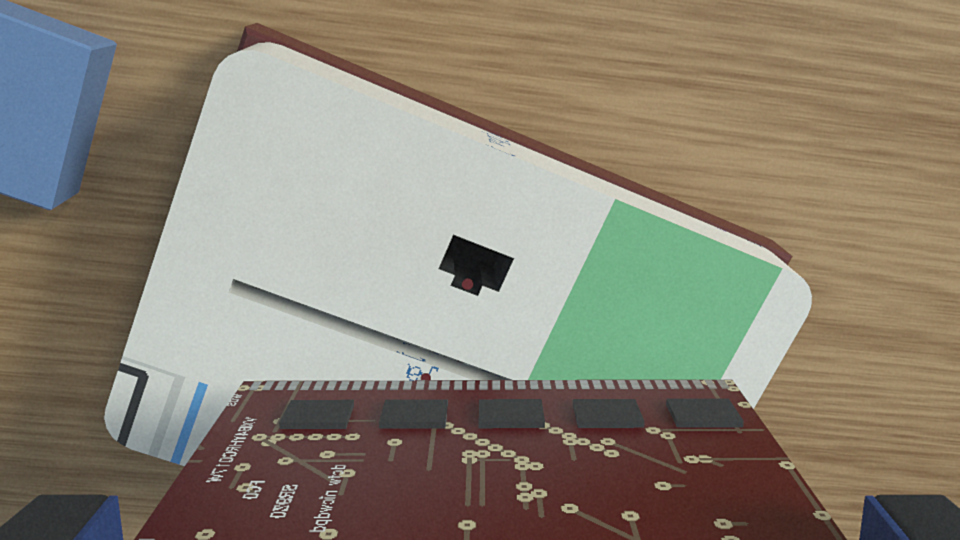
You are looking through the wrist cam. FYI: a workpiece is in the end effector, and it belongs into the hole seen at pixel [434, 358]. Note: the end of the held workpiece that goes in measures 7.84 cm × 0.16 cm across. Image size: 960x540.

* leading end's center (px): (488, 384)
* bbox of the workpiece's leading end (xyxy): [254, 378, 721, 389]
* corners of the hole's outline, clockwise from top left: (236, 279), (620, 418), (614, 430), (231, 293)
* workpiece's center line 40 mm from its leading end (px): (490, 519)
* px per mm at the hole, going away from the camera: 4.8
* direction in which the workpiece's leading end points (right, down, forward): [-0.01, -0.27, 0.96]
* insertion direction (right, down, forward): [-0.06, -0.33, 0.94]
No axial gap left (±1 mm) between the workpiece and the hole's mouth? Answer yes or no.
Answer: no
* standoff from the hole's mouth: 25 mm
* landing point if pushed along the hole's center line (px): (480, 323)
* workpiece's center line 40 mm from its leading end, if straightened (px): (509, 538)
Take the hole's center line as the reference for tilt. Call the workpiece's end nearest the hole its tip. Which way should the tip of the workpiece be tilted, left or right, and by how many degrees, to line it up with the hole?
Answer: Left, 3 degrees
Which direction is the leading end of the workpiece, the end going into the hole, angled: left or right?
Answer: right
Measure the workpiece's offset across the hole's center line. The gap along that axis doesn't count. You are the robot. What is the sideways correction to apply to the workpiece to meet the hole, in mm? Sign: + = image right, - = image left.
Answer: -9 mm
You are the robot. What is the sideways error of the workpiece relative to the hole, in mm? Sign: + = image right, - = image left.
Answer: +9 mm
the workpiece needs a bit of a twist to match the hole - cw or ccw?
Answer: cw
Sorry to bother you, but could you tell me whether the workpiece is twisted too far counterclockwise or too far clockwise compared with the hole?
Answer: Counterclockwise
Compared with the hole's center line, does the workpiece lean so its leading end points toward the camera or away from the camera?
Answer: away
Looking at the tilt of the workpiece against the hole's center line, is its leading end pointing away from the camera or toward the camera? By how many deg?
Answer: away, 4°
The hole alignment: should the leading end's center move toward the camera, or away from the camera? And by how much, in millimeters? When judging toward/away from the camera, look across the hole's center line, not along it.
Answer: away, 7 mm
